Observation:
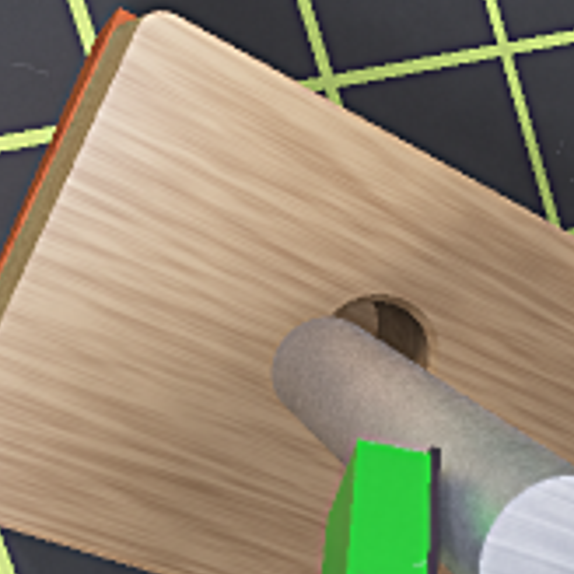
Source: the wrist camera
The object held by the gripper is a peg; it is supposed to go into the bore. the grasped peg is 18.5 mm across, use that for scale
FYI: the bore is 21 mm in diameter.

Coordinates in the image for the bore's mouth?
(377, 359)
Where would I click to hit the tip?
(325, 370)
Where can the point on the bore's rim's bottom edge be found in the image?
(380, 414)
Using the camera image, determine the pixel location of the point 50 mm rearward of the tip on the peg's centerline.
(432, 455)
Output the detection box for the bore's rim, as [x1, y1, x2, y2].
[320, 302, 431, 415]
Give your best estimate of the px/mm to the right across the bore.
5.3
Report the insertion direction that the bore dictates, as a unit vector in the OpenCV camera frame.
[-0.44, -0.24, 0.86]
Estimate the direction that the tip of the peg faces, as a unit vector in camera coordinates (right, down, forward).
[-0.46, -0.26, 0.85]
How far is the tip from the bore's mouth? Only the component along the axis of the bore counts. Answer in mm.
10.2 mm
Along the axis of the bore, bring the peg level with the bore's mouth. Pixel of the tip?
(310, 358)
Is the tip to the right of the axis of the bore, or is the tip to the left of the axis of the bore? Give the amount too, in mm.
left, 12.2 mm
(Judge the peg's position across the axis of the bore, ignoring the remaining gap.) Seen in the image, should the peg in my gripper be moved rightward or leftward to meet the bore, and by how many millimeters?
Rightward, 12.2 mm
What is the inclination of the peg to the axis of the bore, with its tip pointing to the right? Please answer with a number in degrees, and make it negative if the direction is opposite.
-1
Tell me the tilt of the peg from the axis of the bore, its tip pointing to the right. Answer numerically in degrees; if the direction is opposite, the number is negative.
-1
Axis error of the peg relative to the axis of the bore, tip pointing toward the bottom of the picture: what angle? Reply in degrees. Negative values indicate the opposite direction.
-1
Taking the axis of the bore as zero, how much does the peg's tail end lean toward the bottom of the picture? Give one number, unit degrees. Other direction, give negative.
1
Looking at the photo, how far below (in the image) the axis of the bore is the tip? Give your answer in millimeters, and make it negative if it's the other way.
-1.5
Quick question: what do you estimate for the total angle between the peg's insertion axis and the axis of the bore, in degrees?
2 deg
